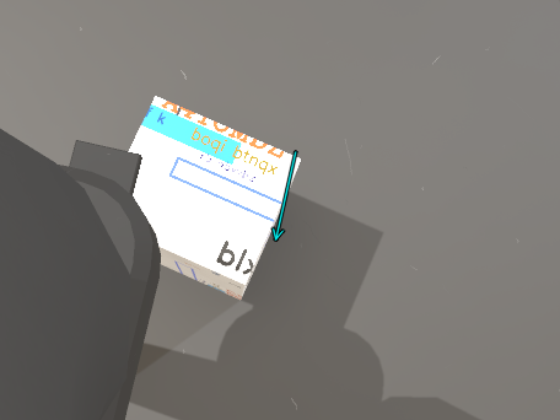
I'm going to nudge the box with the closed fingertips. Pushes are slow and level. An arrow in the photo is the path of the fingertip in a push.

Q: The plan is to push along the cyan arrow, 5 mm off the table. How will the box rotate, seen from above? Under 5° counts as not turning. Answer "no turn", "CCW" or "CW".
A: CW
